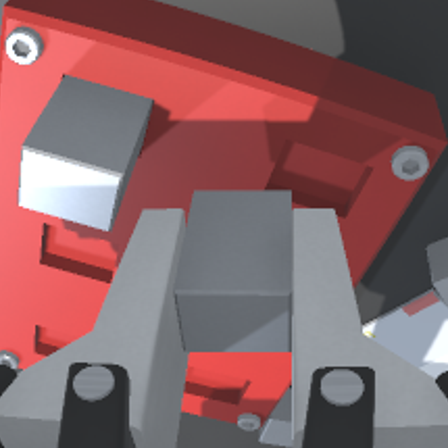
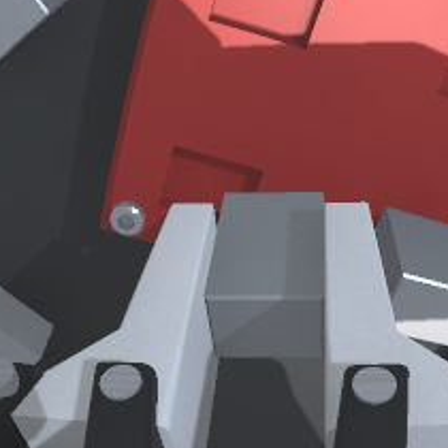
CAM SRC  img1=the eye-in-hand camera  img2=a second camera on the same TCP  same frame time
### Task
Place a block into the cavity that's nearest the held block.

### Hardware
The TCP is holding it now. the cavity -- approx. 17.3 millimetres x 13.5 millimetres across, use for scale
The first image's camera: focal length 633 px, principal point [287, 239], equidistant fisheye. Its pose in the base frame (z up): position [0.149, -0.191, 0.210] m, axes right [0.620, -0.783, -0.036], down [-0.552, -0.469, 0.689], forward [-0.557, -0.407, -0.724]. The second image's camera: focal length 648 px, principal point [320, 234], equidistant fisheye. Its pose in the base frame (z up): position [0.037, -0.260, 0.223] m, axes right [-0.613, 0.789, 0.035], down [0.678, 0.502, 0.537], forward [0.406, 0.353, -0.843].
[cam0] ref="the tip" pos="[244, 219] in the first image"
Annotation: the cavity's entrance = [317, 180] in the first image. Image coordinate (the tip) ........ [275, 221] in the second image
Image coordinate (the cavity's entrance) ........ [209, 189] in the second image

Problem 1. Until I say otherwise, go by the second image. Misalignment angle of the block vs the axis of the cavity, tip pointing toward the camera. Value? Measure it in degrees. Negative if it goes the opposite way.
6
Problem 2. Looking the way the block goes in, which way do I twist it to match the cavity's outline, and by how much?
Clockwise, 20°
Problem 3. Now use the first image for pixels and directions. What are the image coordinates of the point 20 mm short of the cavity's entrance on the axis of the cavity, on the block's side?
[317, 256]
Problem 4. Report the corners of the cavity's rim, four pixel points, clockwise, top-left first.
[286, 139], [374, 167], [345, 218], [262, 193]
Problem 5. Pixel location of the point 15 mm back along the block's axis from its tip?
[238, 276]
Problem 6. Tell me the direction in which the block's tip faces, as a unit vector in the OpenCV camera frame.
[0.00, -0.62, 0.79]
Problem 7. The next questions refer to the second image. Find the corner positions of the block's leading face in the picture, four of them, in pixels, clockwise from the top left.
[227, 193], [320, 192], [321, 247], [234, 248]
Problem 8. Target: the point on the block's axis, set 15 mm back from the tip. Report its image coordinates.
[270, 280]
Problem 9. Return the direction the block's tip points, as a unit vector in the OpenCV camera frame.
[0.00, -0.62, 0.79]
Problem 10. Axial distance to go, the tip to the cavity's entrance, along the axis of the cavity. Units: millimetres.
11.8 mm
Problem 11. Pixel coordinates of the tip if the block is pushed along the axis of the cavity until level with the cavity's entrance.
[277, 188]
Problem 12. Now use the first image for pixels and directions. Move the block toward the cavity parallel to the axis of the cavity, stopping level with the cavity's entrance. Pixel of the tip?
[249, 177]
